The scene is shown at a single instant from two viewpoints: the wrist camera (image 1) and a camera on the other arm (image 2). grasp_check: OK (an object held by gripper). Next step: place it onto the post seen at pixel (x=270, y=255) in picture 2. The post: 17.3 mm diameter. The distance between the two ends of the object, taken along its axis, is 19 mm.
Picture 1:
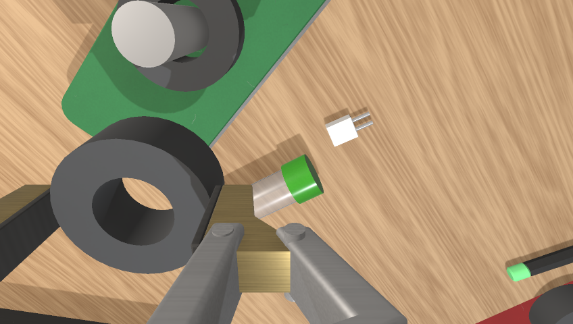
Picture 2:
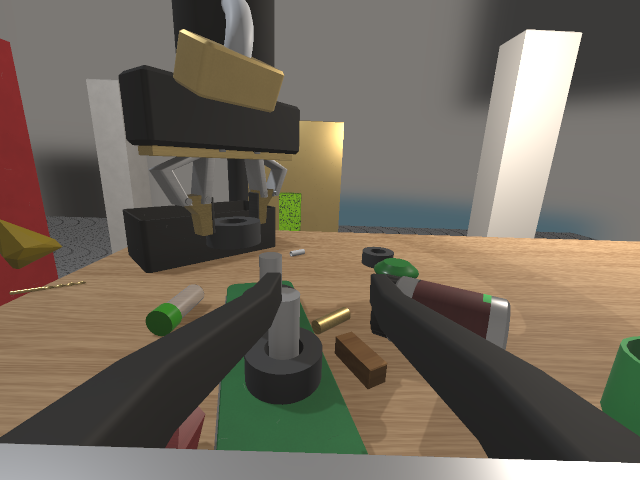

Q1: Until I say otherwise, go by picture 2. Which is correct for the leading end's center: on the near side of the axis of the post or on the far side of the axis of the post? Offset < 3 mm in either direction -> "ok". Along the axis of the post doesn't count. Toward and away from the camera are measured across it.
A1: far side
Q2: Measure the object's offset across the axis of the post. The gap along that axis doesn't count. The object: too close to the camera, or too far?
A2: Too far
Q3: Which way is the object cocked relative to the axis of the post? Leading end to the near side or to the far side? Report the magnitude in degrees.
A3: near side, 2 degrees
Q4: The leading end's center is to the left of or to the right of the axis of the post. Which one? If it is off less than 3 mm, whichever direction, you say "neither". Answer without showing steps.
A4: left
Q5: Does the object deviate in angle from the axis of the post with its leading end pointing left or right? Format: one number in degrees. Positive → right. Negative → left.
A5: 1
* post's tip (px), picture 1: [143, 35]
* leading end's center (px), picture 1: [156, 181]
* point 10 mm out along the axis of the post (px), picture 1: [127, 37]
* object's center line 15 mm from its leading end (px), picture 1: [138, 206]
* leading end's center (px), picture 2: [234, 242]
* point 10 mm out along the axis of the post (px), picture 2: [270, 242]
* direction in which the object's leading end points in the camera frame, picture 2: [-0.01, 0.97, 0.23]
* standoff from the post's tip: 1.0 mm
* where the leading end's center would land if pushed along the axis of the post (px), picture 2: [234, 243]
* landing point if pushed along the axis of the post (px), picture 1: [157, 179]
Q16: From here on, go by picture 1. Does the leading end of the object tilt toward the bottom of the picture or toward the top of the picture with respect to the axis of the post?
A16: up
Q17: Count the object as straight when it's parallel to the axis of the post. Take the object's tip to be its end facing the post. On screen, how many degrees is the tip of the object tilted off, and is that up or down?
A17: 2°, up
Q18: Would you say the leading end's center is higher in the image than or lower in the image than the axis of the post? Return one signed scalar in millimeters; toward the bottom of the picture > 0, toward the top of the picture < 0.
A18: 44.5
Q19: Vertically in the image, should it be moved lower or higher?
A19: Higher
